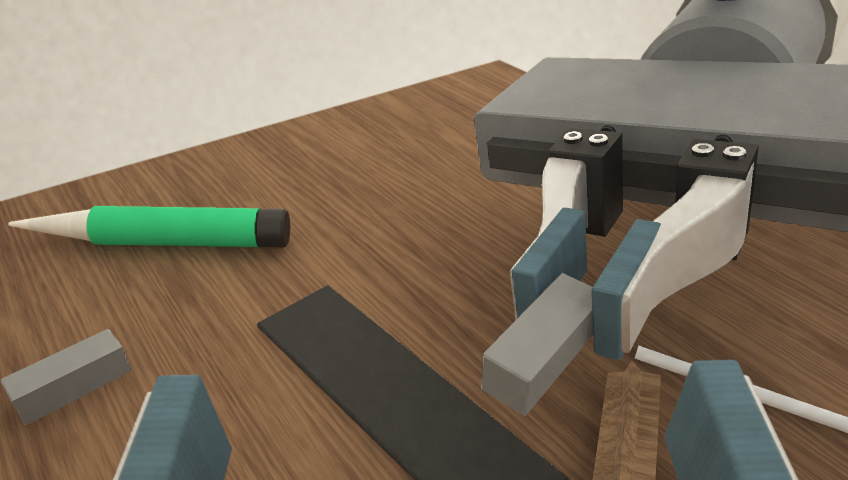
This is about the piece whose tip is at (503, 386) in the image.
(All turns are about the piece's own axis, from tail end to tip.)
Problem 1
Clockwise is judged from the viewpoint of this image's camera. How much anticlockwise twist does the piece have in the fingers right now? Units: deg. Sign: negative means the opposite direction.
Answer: -11

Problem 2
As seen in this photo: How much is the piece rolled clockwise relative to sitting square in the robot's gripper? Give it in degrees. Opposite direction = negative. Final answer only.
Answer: 11
